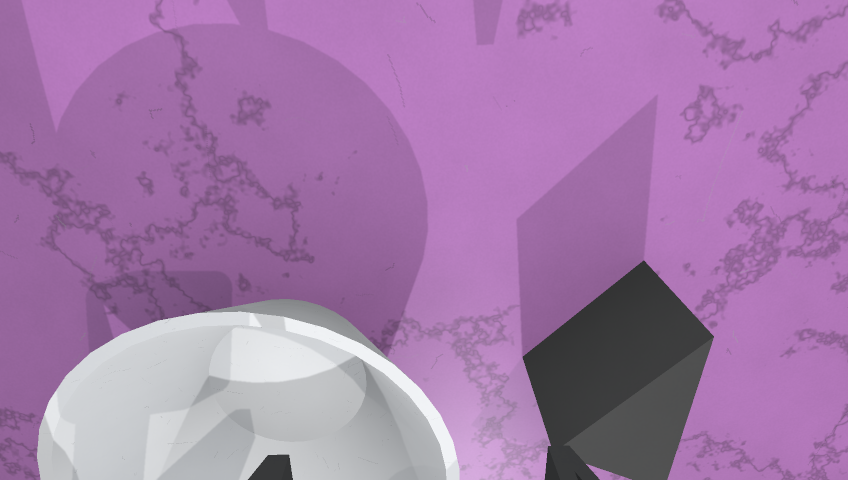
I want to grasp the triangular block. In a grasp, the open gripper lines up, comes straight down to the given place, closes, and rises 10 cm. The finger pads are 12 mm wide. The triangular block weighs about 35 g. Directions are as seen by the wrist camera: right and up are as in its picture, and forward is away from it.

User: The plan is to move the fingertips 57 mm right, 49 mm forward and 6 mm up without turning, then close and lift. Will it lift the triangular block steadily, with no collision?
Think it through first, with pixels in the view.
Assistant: Open fingertips: (523, 384) and (699, 378)
Their height above the table: 25 mm
Way in: clear.
The fingers overlap it by 19 mm from their tips.
Width at the pads: 29 mm
Once gripped, the pads press on it about 20° from head-on.
Weight: about 35 g
Center of mass: (613, 378), 3 mm horizontally from the middle of where it's gripped
The pads can hold that.
Answer: Yes.

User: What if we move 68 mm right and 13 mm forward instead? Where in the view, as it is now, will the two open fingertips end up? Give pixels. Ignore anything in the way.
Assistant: (596, 450) and (821, 443)

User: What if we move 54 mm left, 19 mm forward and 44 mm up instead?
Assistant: (90, 262) and (309, 257)
